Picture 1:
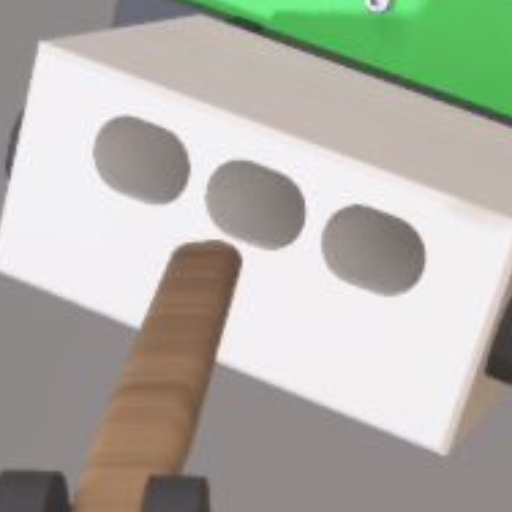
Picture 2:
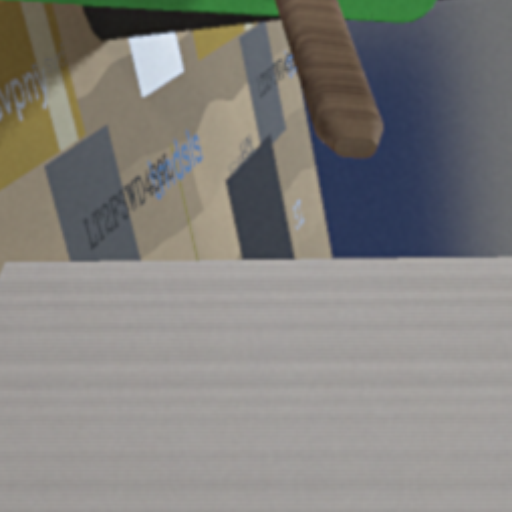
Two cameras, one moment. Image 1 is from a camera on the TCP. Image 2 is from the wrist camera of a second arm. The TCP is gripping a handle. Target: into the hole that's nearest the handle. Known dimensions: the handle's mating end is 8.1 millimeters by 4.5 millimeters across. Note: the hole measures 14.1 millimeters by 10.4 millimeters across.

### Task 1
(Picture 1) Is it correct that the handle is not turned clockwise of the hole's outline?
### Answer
Yes
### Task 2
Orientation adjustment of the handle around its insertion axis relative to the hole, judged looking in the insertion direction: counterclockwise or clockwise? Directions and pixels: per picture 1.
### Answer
clockwise
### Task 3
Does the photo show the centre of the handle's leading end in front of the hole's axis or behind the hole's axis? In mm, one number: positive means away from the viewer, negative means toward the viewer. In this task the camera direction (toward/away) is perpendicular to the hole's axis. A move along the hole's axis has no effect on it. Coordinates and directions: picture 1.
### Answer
-4.6
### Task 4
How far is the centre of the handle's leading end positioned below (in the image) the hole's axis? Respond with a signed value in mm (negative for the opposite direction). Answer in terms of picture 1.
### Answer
2.7
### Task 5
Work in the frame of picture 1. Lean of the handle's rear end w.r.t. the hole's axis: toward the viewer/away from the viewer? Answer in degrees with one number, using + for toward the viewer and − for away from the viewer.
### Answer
14
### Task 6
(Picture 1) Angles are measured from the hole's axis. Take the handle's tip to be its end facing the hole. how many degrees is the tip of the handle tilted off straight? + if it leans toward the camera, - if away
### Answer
-14°
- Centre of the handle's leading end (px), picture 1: [209, 251]
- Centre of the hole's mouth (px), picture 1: [255, 205]
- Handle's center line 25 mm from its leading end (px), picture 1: [185, 321]
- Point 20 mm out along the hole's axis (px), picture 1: [193, 233]
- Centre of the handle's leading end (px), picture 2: [355, 147]
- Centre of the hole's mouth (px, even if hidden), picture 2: [378, 327]
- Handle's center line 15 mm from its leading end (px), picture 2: [331, 75]
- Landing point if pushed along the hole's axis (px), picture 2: [324, 318]
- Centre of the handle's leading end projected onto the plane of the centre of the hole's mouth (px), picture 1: [294, 210]
